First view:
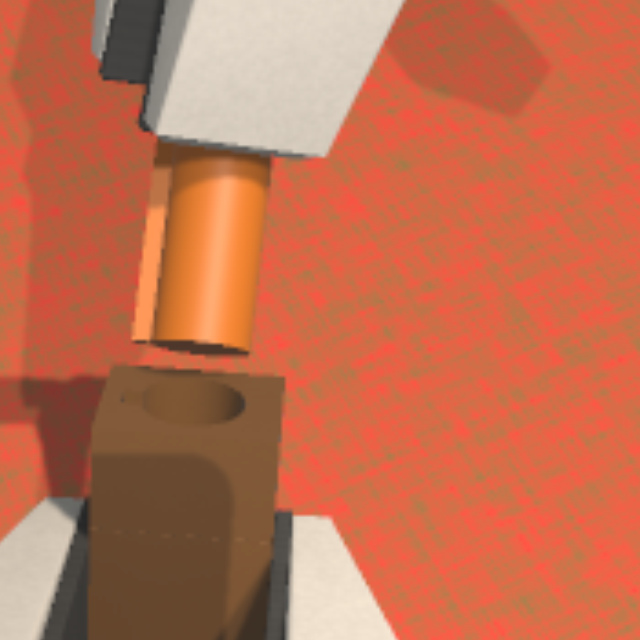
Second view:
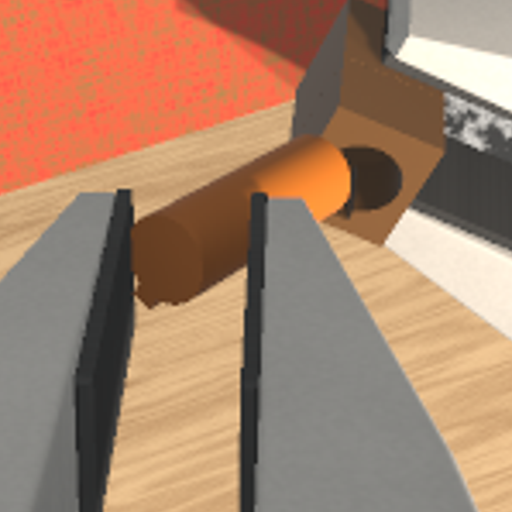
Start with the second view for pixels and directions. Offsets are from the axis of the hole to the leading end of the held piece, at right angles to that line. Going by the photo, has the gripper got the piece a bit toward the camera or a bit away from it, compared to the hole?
A bit toward the camera, 2 mm.
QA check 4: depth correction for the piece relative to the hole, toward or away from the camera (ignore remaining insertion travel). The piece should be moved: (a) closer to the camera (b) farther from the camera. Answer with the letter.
b
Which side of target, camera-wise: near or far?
Near.
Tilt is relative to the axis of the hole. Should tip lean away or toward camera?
toward
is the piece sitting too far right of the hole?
no
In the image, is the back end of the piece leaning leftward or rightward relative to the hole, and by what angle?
Leftward, 29.4°
